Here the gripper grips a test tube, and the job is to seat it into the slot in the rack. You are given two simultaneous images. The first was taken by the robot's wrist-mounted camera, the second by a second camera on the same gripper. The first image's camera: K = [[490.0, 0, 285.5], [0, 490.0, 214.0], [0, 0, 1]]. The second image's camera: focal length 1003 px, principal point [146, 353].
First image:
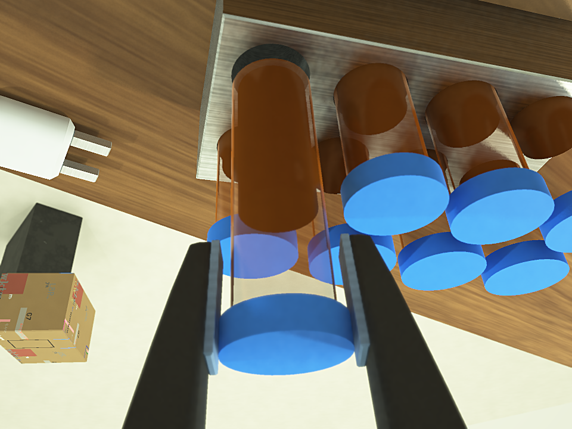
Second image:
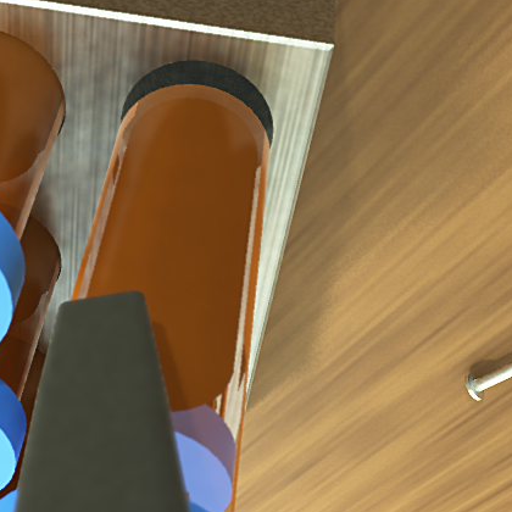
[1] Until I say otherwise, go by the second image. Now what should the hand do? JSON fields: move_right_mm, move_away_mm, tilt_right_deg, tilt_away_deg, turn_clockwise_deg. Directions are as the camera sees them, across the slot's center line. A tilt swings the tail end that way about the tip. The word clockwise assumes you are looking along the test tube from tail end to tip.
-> {"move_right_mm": -0.1, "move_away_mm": 0.1, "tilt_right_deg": 0, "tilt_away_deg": 0, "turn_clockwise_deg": 0}
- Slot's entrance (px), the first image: [270, 77]
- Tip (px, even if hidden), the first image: [271, 88]
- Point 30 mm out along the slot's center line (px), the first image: [274, 147]
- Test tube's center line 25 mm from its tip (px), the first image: [274, 148]
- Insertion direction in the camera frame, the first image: [-0.06, -0.83, 0.56]
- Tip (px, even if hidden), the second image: [193, 148]
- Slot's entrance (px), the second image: [196, 129]
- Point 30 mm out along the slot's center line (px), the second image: [173, 248]
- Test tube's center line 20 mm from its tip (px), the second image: [178, 227]
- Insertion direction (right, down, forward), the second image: [0.14, -0.72, 0.68]
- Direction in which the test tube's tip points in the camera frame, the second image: [0.14, -0.72, 0.68]
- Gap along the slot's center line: 5.5 mm
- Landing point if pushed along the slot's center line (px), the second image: [197, 129]
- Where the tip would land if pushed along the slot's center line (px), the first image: [270, 76]
